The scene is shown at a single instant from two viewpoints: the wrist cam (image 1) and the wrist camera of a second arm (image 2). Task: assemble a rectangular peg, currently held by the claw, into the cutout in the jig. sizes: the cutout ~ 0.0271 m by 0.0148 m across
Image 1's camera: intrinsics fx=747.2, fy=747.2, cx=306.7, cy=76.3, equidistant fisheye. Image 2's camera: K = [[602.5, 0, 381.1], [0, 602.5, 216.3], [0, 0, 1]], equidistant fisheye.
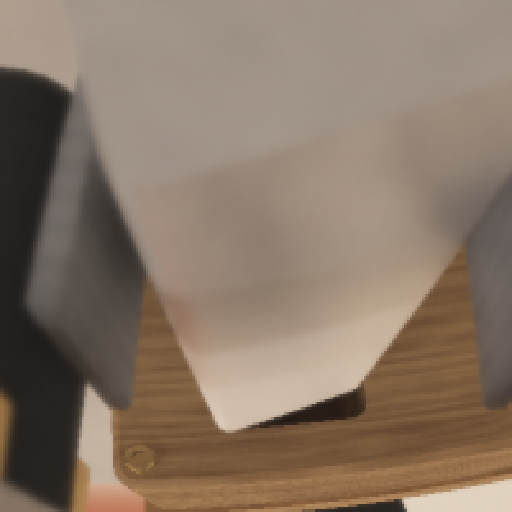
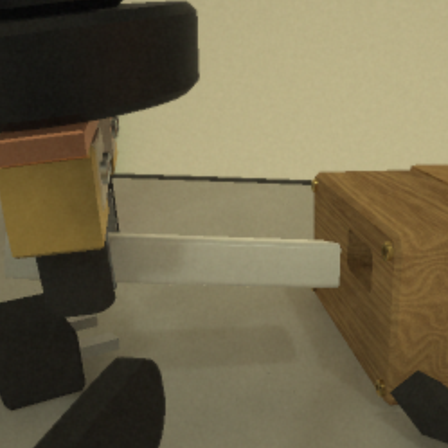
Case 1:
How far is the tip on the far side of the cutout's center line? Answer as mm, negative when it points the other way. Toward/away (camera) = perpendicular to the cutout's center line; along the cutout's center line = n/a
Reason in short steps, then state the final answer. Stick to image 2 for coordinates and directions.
Image 2: tip at [328, 262], cutout at [359, 259]
Image 1: tip at [280, 374], cutout at [289, 386]
Let g be the gap along the axis, d the offset away from image 2's camera, and s the offset downward in image 2
s ≈ 0.3 mm
In image 2 it looks 9.8 mm out along the axis: 0.96 g + 0.29 d = 9.8
In image 1 it looks -1.9 mm across the axis (right is positive): 0.86 d - 0.51 s = -1.9
Solving: g = 10.8 mm, d = -2.0 mm
Answer: -2.0
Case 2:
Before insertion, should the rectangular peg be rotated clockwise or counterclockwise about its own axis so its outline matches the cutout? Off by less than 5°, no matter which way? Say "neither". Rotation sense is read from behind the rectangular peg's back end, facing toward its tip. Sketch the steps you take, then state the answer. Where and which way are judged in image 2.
Across its tip, its midline runs from [328, 283] to [329, 241]
Matched to the cutout, that would run from [326, 282] to [331, 242]
So it's rolled about 14° counterclockwise
Answer: clockwise
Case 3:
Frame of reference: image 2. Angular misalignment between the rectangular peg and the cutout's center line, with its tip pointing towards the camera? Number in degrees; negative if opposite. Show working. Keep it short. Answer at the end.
If it were straight, the rectangular peg would be seen about 76° from end-on
It's seen about 75° from end-on
Its back end leans 76 - 75 = 1° towards the camera, so its tip points away from the camera
Answer: -1
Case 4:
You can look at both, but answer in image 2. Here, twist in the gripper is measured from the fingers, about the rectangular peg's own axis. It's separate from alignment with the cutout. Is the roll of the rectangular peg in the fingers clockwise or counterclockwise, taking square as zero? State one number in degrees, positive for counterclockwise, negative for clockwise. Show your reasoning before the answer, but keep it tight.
Across its tip, its midline runs from [328, 283] to [329, 241]
Square in the fingers, that would run from [326, 281] to [331, 243]
So it's rolled about 20° counterclockwise
Answer: 20
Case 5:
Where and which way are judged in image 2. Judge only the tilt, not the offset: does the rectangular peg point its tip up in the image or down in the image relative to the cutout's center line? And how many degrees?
5° down
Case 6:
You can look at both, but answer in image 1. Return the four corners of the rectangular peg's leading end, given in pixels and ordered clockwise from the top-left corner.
[195, 361], [336, 315], [364, 385], [220, 434]
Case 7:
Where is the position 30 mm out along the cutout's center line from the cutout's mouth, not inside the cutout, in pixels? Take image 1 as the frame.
[294, 337]
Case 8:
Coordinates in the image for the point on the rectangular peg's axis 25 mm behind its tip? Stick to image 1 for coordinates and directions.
[284, 343]
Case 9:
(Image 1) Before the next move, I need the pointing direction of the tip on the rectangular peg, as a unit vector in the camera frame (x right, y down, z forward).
[-0.06, 0.55, 0.84]
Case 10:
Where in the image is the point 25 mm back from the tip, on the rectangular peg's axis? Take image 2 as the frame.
[251, 260]
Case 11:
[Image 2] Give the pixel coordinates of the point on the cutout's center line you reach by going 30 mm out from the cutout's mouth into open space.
[269, 265]
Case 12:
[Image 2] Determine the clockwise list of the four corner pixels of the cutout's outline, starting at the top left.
[348, 227], [372, 251], [371, 295], [347, 267]
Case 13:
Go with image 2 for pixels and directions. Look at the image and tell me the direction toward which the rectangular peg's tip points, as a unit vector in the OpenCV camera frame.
[0.94, 0.04, 0.34]
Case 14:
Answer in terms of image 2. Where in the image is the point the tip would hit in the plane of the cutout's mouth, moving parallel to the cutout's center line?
[360, 260]
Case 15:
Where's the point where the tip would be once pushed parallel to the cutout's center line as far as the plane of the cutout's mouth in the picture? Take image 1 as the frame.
[279, 389]
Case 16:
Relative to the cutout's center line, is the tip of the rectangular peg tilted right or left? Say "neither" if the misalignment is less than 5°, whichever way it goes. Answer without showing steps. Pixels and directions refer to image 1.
neither
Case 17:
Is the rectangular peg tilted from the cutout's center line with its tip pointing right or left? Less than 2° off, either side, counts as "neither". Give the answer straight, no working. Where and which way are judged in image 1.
neither
